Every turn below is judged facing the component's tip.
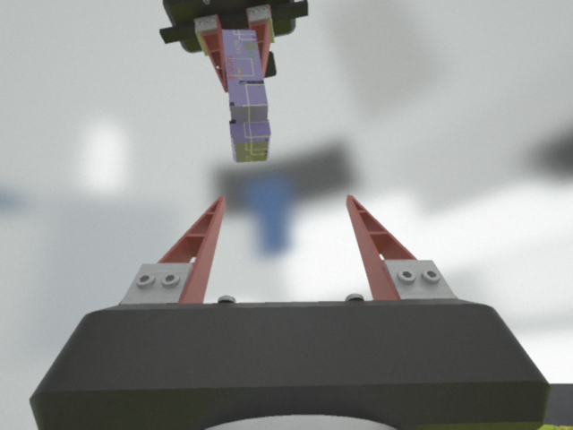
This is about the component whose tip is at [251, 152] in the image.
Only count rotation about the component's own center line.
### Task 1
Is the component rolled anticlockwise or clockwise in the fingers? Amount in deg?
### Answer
Clockwise, 11.8°
